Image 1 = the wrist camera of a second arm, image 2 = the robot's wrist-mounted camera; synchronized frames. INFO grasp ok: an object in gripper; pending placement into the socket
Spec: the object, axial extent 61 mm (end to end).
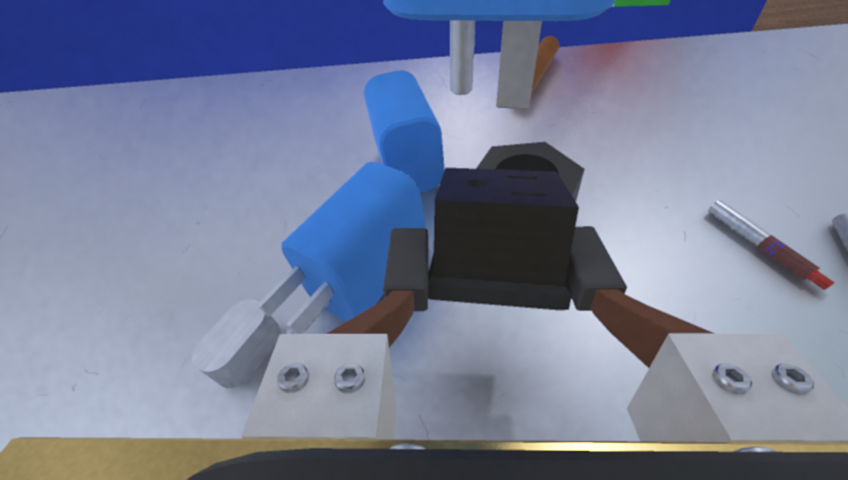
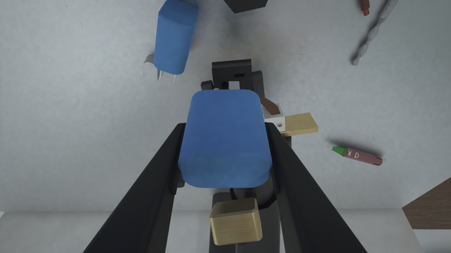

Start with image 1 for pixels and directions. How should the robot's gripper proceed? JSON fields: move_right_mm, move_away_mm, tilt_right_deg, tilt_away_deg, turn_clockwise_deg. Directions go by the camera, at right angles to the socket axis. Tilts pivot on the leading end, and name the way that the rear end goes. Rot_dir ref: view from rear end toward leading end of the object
{"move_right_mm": 4.6, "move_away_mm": -1.1, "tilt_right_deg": 0, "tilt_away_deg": 19, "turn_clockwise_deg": -4}
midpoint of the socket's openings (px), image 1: (502, 184)
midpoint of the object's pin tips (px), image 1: (488, 92)
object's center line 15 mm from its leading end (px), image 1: (494, 12)
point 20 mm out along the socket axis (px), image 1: (511, 89)
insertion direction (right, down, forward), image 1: [0.00, 0.90, 0.43]
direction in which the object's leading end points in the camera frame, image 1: [0.05, 0.71, 0.70]
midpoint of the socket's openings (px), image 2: (232, 84)
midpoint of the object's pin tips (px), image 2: (225, 90)
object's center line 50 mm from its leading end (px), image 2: (225, 153)
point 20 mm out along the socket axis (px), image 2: (232, 92)
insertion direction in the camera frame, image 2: [0.03, -0.43, 0.90]
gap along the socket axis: 19 mm
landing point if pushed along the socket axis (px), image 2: (226, 83)
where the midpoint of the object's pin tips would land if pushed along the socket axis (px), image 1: (482, 181)
